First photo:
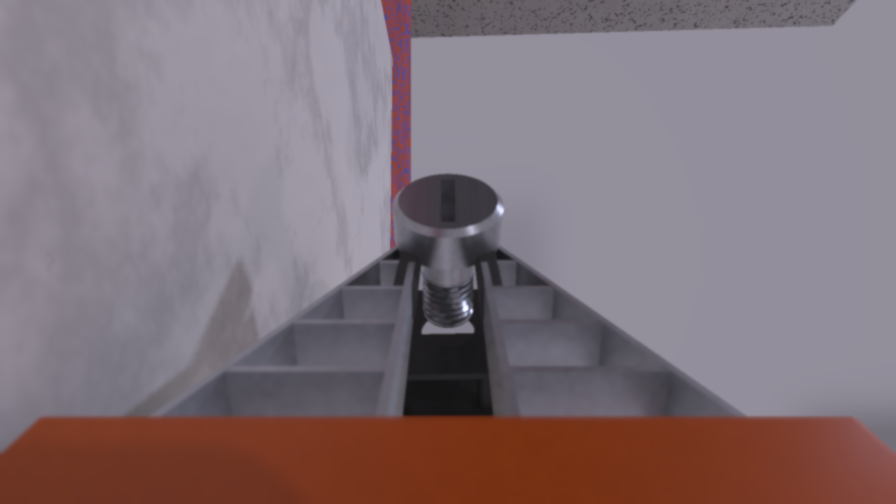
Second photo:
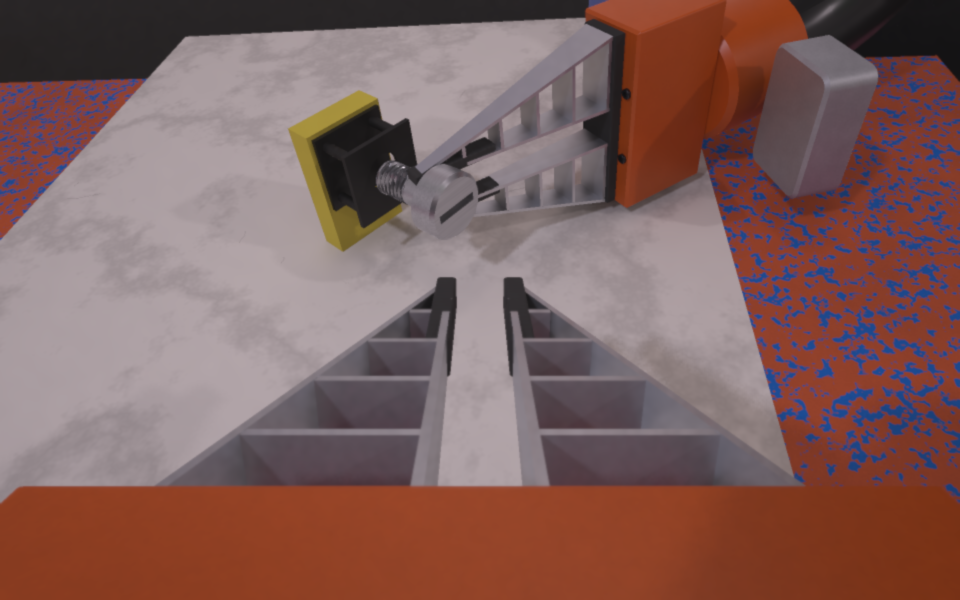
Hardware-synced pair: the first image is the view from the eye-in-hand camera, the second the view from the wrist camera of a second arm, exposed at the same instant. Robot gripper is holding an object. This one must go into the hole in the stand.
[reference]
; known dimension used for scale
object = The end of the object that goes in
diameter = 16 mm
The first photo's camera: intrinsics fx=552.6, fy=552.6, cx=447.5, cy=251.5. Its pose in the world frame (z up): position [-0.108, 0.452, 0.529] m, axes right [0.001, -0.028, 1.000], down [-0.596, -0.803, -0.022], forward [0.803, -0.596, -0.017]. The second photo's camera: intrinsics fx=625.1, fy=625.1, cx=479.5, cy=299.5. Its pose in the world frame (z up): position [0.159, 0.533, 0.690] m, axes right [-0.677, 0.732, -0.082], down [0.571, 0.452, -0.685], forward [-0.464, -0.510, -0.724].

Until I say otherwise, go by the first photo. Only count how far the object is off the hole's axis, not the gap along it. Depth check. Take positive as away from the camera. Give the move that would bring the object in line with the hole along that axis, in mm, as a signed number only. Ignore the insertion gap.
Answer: -2
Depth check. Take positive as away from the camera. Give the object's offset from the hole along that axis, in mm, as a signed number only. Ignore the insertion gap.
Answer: +2
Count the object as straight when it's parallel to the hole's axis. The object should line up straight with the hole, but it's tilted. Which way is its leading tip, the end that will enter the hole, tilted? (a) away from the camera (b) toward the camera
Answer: a
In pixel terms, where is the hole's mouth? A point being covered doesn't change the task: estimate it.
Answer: [447, 327]
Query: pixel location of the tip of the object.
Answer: [447, 311]
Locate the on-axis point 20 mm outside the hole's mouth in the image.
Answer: [445, 279]
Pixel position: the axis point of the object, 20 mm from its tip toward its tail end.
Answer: [447, 263]
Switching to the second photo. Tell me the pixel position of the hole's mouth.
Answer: [384, 170]
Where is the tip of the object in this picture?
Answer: [388, 176]
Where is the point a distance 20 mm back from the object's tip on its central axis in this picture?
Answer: [419, 190]
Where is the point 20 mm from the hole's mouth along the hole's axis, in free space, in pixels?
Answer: [413, 186]
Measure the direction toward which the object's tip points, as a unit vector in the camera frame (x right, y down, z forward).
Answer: [-0.75, -0.41, 0.51]
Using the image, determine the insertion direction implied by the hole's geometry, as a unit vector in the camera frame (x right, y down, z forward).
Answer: [-0.73, -0.45, 0.51]
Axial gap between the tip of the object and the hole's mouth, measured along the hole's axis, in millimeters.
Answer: 5 mm
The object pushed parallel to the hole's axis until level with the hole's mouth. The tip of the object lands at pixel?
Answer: [381, 172]
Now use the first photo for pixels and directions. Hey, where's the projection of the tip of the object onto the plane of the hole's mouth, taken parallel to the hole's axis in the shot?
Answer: [448, 322]
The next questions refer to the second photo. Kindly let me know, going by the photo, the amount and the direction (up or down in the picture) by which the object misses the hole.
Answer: Down, 1 mm
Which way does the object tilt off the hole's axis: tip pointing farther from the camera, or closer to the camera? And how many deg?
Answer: 0°
